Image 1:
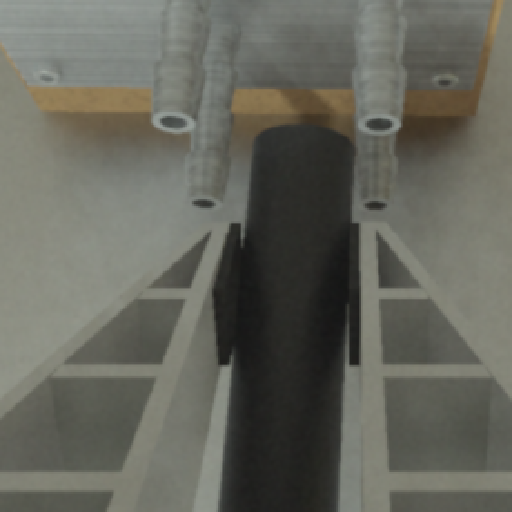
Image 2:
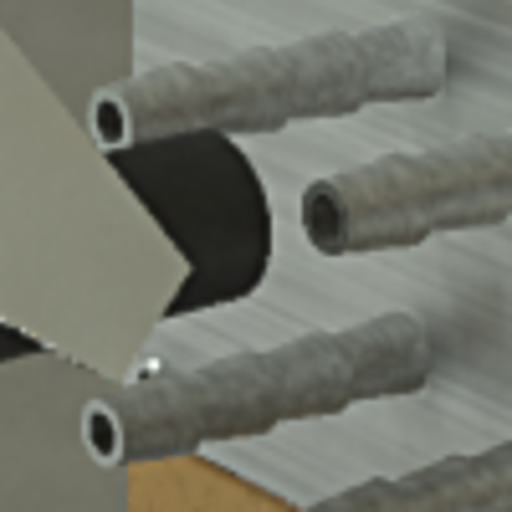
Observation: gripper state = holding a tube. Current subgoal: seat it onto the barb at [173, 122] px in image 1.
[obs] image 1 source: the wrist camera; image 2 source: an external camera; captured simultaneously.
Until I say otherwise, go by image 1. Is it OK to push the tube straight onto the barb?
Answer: No. Move the tube 1.58 cm to the left. Then slide it straight on.
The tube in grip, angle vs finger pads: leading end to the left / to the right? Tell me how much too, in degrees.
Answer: 2 degrees right
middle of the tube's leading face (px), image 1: [304, 145]
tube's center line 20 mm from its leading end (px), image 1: [292, 305]
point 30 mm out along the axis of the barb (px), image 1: [146, 369]
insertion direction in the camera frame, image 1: [0.01, -0.90, 0.43]
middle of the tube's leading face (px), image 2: [221, 213]
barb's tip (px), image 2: [109, 122]
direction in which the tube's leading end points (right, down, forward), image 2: [0.80, -0.21, 0.57]
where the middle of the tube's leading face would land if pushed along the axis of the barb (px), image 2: [242, 208]
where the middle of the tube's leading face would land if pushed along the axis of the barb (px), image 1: [304, 131]
